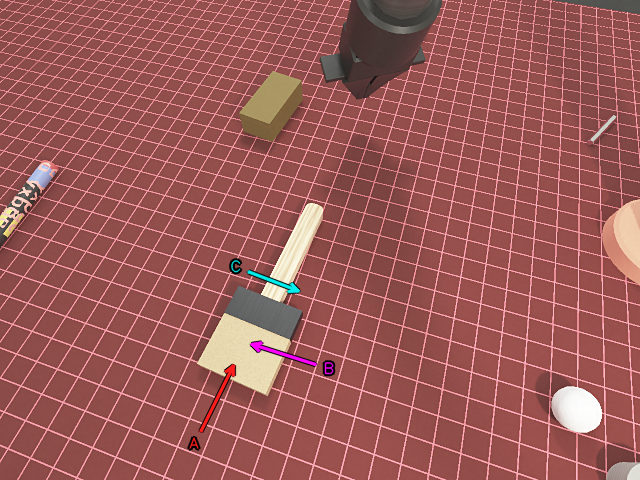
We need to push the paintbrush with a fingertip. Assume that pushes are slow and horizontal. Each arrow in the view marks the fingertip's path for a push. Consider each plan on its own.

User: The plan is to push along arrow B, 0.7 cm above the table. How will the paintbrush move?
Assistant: It slides, and turns clockwise by about 20° (seen from above).

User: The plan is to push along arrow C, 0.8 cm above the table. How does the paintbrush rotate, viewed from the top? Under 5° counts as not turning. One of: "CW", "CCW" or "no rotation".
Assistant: CW

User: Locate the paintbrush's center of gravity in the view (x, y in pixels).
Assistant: [268, 305]
